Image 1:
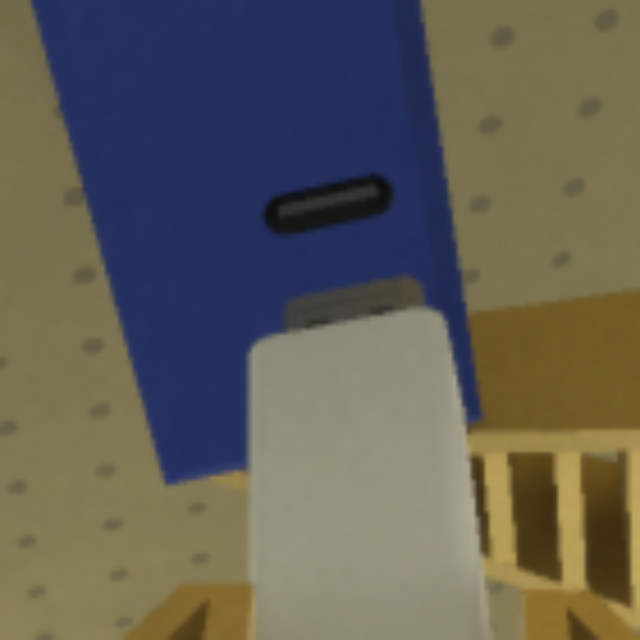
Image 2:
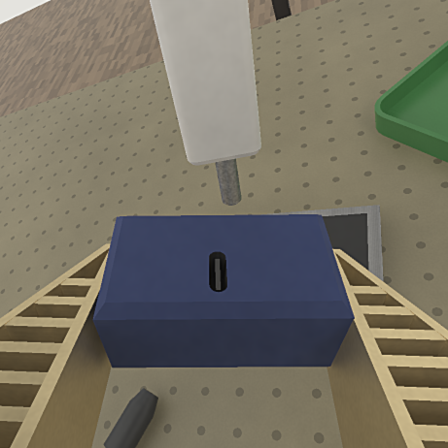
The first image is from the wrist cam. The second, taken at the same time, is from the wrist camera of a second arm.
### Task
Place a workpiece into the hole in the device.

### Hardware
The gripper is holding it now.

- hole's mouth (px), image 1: [328, 205]
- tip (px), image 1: [352, 301]
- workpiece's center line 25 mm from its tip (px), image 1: [372, 612]
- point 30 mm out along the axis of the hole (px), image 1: [381, 430]
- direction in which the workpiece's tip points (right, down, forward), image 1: [-0.01, -0.74, 0.68]
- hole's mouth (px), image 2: [217, 270]
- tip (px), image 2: [230, 188]
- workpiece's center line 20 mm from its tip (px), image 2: [202, 21]
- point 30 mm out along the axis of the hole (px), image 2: [222, 95]
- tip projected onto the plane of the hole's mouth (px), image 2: [225, 270]
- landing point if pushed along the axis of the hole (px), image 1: [325, 186]
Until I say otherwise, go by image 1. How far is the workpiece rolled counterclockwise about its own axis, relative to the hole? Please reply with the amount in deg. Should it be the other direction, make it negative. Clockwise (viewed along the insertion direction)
2
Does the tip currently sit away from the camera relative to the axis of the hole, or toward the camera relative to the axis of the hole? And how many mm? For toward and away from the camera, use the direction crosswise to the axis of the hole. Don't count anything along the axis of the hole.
toward, 1.3 mm
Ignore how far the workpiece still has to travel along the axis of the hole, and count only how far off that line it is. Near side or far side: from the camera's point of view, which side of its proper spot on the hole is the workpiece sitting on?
Near side
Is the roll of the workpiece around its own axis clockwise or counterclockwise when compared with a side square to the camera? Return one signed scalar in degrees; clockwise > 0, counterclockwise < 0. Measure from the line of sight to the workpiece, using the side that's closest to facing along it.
-8
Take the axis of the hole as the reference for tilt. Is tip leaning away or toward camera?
toward
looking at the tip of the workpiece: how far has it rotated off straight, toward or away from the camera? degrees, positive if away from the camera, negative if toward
-10°
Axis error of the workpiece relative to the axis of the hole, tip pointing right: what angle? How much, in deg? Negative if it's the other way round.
6
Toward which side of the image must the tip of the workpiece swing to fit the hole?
Left
